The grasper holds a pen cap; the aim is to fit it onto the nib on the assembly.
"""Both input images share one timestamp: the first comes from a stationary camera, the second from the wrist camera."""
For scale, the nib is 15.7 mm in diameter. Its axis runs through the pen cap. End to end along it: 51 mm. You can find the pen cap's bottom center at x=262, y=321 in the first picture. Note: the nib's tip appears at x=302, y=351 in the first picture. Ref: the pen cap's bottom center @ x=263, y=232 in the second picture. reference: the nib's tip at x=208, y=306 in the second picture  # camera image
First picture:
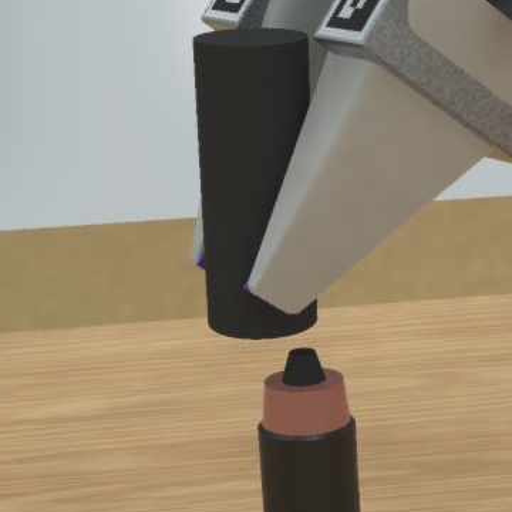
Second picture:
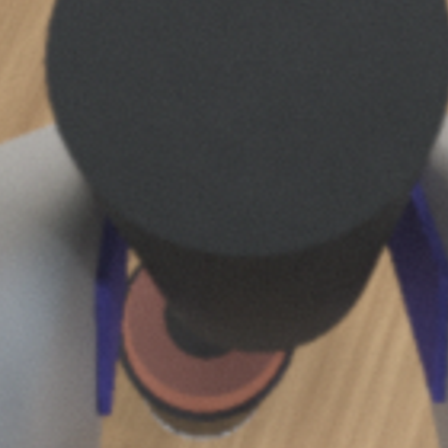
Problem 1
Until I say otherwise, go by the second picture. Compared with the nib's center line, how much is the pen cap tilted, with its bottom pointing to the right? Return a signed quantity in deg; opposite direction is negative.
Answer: 3
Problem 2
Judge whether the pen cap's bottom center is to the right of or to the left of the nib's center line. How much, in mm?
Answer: 4.3 mm right
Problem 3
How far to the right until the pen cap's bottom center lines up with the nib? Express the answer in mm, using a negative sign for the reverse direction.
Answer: -4.3
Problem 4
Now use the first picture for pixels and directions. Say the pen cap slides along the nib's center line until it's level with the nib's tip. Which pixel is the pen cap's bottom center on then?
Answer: x=264, y=350
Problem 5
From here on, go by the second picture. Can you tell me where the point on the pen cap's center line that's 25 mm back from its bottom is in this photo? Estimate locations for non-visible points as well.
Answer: x=259, y=166
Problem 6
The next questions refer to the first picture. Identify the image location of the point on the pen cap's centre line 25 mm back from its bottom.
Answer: x=256, y=184
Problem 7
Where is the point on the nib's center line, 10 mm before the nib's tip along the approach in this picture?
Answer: x=298, y=297
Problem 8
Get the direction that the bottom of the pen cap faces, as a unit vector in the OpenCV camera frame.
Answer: [0.01, 0.96, 0.30]
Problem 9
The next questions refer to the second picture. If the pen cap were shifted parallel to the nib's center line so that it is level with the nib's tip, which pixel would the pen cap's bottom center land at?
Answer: x=260, y=243
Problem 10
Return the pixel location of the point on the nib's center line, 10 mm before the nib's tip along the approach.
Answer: x=209, y=290
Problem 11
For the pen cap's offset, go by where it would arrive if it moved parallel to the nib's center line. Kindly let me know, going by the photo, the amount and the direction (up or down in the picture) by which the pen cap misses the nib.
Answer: Up, 5.3 mm
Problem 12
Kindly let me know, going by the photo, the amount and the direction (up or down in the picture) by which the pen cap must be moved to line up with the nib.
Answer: Down, 5.3 mm
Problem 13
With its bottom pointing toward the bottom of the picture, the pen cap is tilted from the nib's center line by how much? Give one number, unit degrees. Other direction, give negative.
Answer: 0
